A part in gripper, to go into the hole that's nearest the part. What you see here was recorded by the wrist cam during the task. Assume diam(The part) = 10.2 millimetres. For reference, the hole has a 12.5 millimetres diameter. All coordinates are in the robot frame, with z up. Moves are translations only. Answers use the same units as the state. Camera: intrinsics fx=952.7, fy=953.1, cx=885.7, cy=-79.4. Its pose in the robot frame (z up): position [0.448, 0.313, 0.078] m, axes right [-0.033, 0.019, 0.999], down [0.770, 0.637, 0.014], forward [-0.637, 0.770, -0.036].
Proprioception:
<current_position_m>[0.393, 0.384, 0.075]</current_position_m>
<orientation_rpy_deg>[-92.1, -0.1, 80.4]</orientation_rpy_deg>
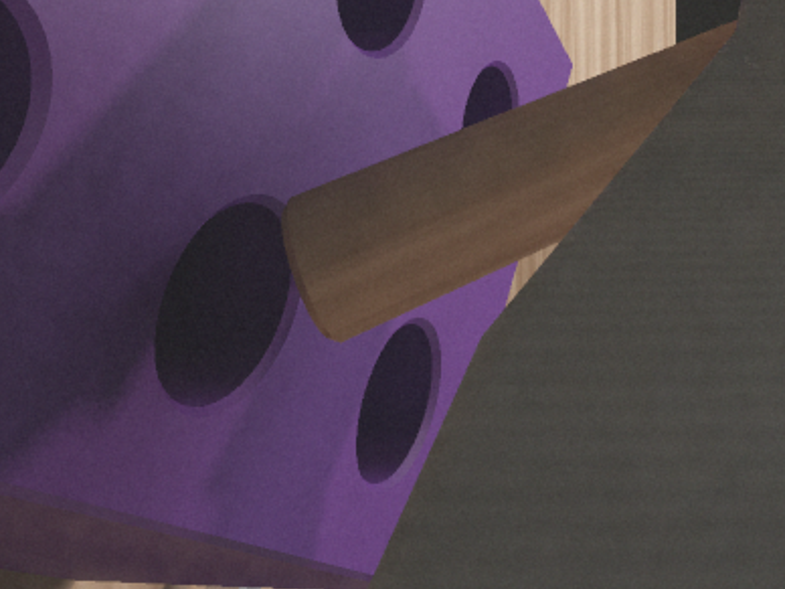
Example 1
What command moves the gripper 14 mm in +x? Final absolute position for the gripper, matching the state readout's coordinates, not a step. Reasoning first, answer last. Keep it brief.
Now at [0.393, 0.384, 0.075]
Move by [0.014, 0.000, 0.000]
x: 0.393 + 0.014 = 0.407
y: 0.384 + 0.000 = 0.384
z: 0.075 + 0.000 = 0.075
Answer: [0.407, 0.384, 0.075]
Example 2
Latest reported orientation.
[-92.1, -0.1, 80.4]
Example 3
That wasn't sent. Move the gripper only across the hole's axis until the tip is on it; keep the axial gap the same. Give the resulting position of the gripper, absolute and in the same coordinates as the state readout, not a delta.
[0.395, 0.384, 0.075]
